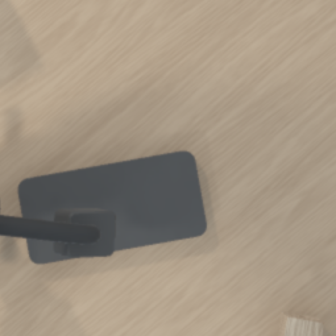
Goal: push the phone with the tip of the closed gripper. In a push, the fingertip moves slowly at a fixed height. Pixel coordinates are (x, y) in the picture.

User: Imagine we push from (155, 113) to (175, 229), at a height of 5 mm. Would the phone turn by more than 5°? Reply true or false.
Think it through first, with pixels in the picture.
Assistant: In the picture, it goes mostly down.
The center of mass is at (112, 207).
The push's line passes right of the center of mass.
Pushing down, right of the center of mass, turns it clockwise.
Answer: true
